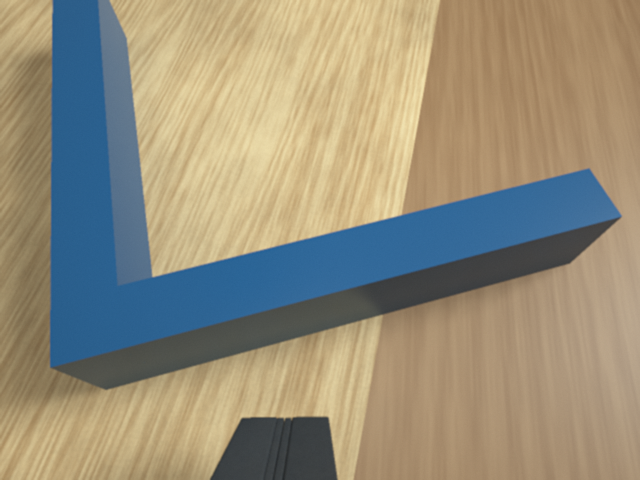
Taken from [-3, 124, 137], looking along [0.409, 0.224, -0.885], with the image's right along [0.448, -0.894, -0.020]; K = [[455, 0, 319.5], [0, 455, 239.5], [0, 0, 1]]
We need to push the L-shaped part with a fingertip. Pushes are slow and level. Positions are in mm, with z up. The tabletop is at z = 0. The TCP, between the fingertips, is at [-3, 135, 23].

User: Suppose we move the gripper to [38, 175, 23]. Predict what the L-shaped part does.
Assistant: It slides along with almost no turn.

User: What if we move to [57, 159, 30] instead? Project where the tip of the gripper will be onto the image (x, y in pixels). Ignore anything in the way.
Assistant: [309, 196]

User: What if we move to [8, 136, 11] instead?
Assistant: [307, 412]

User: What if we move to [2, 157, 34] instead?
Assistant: [204, 381]

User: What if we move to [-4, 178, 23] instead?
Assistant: [130, 372]
